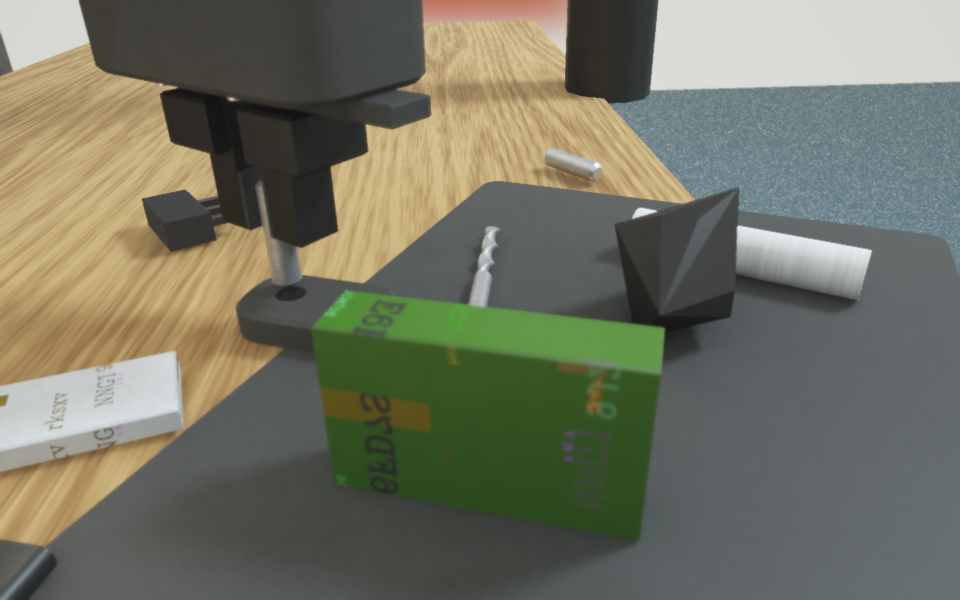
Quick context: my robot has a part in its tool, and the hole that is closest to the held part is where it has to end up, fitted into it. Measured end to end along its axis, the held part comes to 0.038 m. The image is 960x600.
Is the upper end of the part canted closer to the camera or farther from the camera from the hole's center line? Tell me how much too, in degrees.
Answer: 0°
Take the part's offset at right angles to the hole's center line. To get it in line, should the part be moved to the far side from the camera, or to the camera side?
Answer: To the camera side, 3.8 mm.
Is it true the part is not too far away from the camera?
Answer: No
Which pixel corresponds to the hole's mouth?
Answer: [291, 293]
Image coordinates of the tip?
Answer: [287, 283]
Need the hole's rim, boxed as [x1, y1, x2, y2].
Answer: [275, 286, 306, 301]
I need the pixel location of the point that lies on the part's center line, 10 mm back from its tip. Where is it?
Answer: [283, 257]
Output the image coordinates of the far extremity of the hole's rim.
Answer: [289, 286]
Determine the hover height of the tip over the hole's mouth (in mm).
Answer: 2.2
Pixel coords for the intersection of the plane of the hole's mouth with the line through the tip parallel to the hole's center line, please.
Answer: [288, 288]
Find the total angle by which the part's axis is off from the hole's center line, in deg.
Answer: 0
